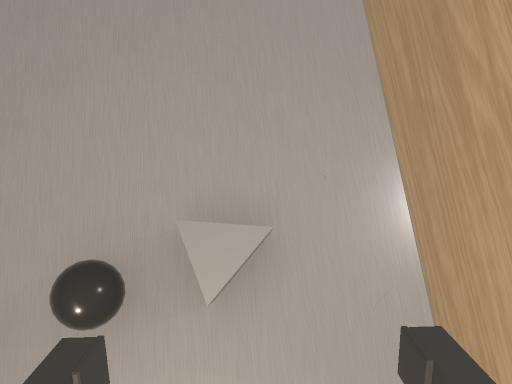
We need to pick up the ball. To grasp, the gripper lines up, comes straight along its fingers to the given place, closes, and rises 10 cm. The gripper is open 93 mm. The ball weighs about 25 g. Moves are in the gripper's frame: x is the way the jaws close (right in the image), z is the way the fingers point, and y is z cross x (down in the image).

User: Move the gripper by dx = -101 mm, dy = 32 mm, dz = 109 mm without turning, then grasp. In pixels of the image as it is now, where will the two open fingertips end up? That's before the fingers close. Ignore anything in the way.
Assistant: (24, 293) and (169, 289)

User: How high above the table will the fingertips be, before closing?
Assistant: 16 mm

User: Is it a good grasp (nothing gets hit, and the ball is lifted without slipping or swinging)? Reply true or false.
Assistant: true
